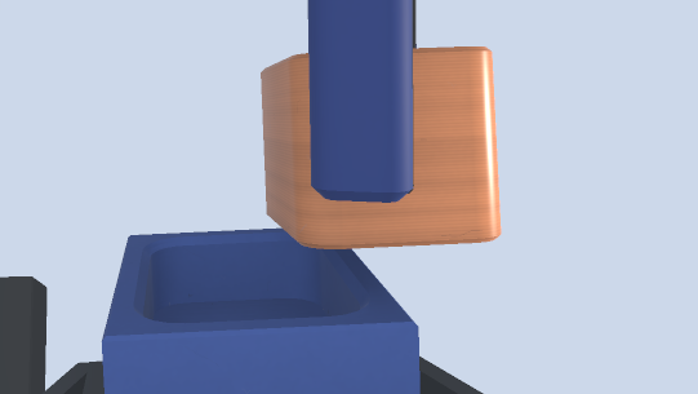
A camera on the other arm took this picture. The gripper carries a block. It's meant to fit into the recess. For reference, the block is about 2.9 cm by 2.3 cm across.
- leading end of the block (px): (369, 225)
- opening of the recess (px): (242, 269)
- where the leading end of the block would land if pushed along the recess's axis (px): (370, 259)

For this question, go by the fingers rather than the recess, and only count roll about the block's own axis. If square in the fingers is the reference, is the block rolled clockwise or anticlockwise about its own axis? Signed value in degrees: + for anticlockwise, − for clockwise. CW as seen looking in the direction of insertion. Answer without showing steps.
21

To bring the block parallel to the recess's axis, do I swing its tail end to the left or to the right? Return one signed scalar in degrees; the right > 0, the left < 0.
1

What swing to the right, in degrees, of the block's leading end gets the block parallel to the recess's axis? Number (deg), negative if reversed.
-1

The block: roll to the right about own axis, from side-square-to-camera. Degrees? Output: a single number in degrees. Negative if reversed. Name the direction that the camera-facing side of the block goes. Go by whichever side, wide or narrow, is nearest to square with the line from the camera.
17

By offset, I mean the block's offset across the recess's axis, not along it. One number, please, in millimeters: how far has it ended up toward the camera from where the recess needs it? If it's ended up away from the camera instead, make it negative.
-4.3 mm

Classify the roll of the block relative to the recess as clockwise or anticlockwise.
anticlockwise

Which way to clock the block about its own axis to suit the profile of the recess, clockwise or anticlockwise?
clockwise

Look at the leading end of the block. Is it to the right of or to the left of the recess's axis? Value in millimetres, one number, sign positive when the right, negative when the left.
16.0

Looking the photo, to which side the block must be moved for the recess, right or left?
Left

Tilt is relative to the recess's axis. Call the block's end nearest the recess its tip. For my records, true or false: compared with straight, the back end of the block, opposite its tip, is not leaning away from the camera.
False

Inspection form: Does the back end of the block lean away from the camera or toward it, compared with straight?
The back end leans 6° away from the camera.
